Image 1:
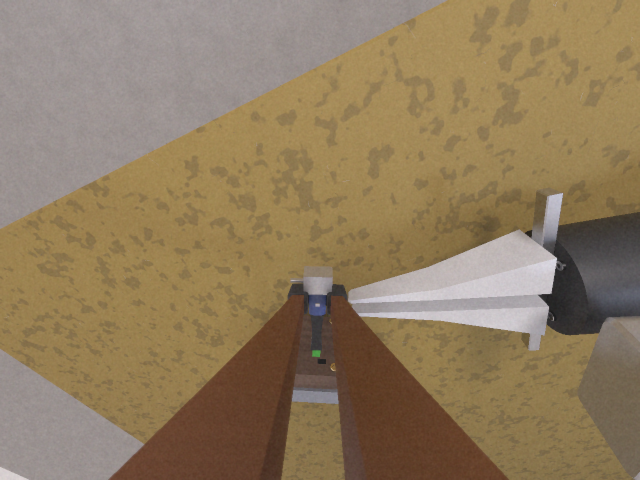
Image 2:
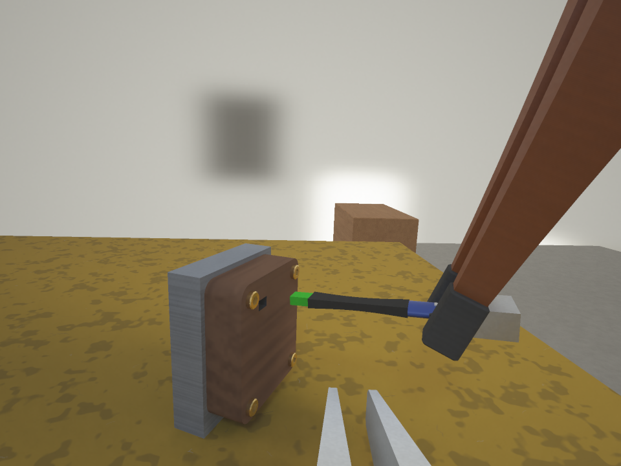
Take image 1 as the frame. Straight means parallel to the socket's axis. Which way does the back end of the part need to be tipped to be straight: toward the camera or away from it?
The back end needs to be tipped away from the camera.
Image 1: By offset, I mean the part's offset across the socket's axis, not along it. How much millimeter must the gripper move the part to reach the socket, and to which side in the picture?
4.2 mm to the right
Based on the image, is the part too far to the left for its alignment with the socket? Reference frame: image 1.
Yes
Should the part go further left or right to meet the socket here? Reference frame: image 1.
right
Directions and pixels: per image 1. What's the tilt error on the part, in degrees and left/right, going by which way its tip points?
2.1° right
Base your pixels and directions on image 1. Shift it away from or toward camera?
Away
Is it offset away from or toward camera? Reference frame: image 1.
Toward
